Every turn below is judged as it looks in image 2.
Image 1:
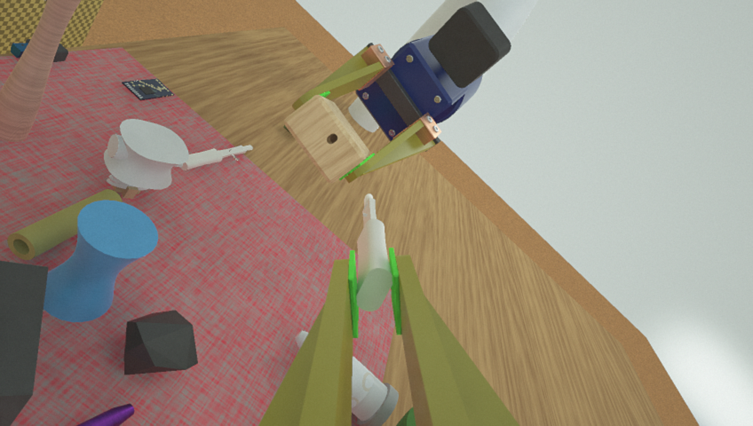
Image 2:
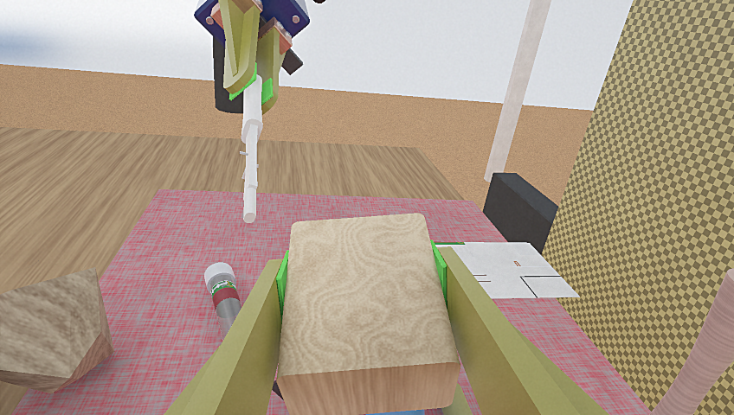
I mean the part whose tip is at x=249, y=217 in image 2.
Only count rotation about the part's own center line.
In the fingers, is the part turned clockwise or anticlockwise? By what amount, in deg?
29.2° anticlockwise
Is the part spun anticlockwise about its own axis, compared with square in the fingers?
Yes
